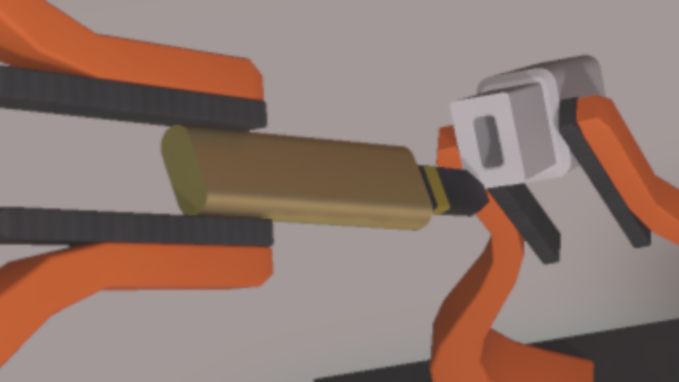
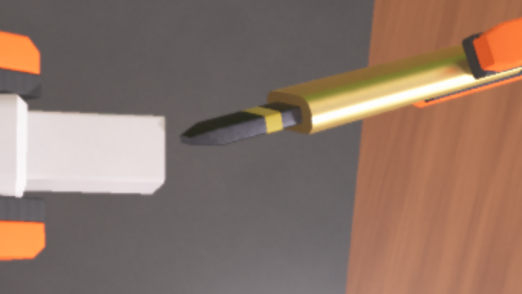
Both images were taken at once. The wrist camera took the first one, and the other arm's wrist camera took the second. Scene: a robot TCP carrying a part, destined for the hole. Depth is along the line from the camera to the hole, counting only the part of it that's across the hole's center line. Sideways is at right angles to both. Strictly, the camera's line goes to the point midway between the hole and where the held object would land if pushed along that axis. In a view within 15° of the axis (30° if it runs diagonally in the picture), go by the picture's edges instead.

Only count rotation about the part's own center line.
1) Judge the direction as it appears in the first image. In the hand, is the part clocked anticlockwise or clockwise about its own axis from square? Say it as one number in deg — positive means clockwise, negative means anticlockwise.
-20.8
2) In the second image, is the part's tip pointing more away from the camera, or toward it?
toward
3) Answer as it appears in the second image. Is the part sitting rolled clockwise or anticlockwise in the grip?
clockwise
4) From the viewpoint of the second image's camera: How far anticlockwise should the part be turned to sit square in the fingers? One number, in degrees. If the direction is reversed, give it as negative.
20.8
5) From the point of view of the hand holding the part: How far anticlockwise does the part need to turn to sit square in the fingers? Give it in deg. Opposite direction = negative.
-20.8
